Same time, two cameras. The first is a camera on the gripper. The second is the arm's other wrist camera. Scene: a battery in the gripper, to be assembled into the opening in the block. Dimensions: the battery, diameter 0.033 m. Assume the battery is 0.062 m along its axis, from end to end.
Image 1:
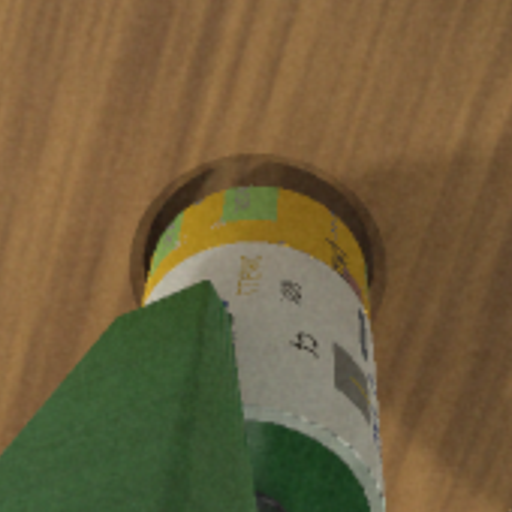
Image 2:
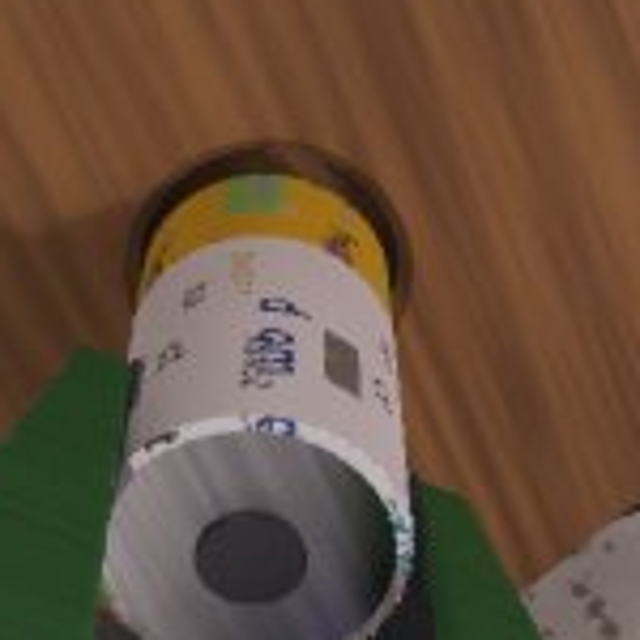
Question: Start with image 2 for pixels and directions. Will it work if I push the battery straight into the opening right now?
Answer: Yes. It's lined up and straight, so guide it straight in.
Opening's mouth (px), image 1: (257, 273)
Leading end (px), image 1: (258, 284)
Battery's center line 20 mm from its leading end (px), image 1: (253, 350)
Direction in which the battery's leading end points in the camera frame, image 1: [0.01, -0.37, 0.93]
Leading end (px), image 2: (265, 286)
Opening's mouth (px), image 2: (268, 274)
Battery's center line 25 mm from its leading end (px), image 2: (260, 378)
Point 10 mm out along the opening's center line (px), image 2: (266, 307)
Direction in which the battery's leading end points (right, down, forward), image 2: [0.00, -0.36, 0.93]
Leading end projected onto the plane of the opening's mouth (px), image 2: (266, 274)
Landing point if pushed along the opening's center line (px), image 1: (259, 274)
